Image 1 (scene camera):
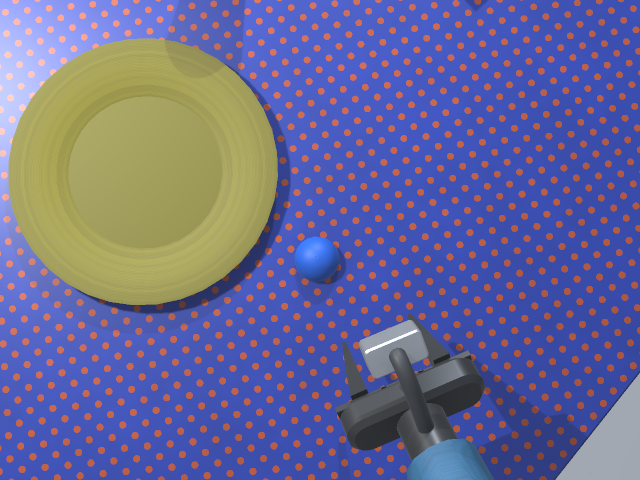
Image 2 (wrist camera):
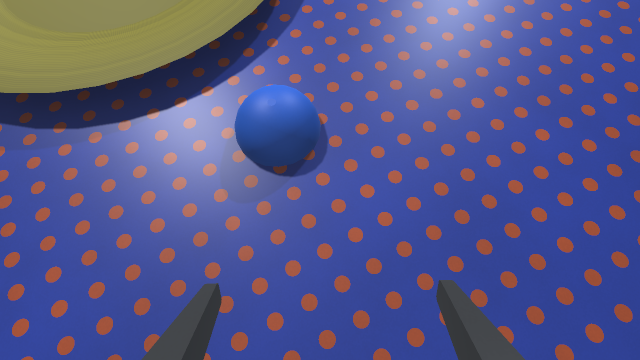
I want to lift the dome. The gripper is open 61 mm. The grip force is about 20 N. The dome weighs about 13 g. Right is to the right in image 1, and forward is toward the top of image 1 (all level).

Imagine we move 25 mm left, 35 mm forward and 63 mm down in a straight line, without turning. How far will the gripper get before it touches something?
About 54 mm
